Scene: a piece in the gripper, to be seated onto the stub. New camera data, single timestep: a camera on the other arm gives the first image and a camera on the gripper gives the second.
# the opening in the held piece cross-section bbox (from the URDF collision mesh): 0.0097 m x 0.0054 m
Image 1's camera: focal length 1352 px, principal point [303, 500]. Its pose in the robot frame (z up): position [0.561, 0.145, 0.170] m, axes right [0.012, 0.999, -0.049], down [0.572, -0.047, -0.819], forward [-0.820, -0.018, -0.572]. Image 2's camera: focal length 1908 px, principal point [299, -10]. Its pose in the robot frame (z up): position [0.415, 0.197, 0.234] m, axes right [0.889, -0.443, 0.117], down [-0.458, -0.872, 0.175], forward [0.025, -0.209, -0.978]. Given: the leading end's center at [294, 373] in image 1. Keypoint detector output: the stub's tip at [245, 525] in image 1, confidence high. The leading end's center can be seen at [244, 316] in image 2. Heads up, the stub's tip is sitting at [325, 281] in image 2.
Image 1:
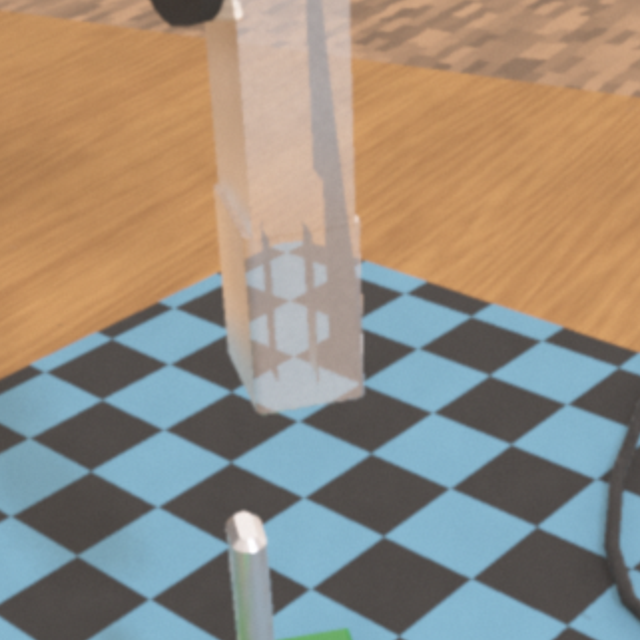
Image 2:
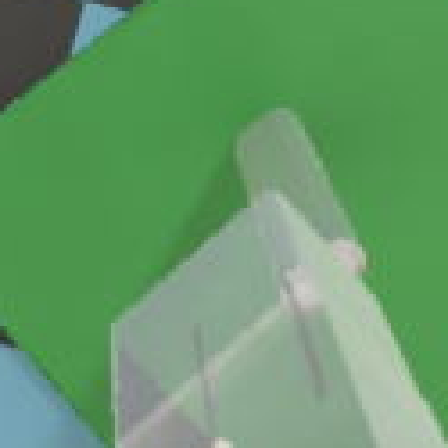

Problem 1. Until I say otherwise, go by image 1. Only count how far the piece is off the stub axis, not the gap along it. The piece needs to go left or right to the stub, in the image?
Left
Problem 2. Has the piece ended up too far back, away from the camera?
Yes
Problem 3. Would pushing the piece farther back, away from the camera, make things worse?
Yes
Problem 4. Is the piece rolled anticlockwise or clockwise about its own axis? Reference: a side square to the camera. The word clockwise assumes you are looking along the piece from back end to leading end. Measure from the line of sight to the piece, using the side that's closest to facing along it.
anticlockwise
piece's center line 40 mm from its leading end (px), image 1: [276, 77]
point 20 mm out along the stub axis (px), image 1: [234, 402]
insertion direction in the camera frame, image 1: [0.05, 0.82, 0.57]
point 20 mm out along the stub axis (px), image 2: [355, 356]
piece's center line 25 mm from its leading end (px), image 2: [273, 435]
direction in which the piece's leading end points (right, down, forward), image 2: [-0.11, -0.18, 0.98]
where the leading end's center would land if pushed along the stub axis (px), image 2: [225, 244]
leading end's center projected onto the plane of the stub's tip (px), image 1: [301, 495]
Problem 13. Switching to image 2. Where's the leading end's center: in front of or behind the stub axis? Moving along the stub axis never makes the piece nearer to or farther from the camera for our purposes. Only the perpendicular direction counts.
in front
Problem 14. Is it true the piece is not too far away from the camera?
Yes
